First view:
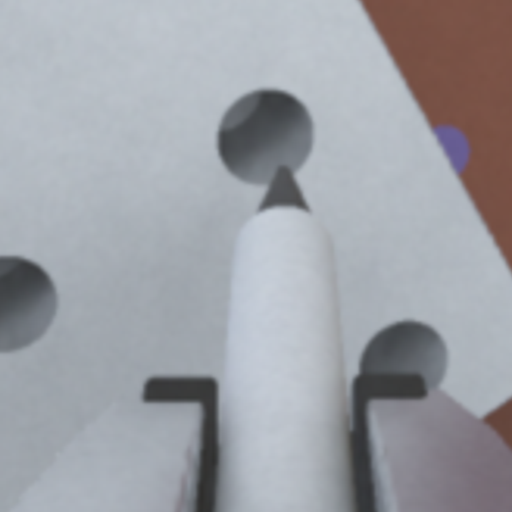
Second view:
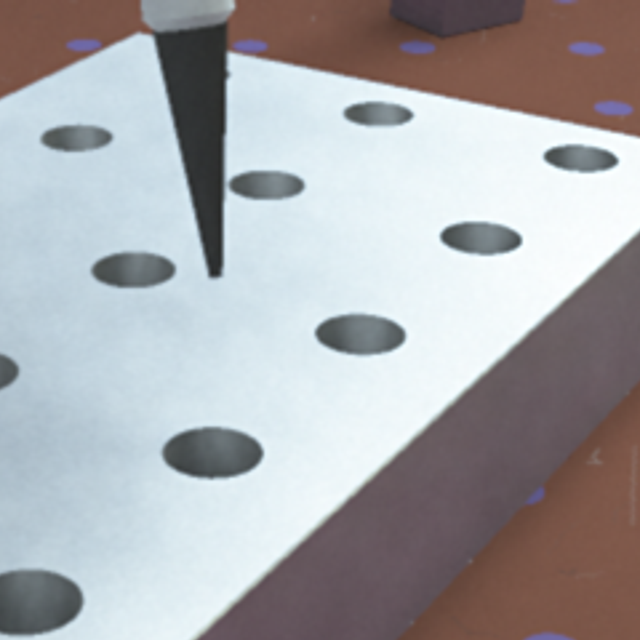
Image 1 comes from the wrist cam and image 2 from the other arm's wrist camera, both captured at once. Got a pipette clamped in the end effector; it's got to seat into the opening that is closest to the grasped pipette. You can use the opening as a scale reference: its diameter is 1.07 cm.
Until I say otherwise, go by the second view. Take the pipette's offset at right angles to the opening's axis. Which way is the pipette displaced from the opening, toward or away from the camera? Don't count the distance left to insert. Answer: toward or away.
away
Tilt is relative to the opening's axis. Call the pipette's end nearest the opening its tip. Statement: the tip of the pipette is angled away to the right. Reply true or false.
true
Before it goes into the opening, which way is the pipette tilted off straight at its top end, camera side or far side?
Far side
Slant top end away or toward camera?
toward
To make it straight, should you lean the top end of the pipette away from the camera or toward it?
toward
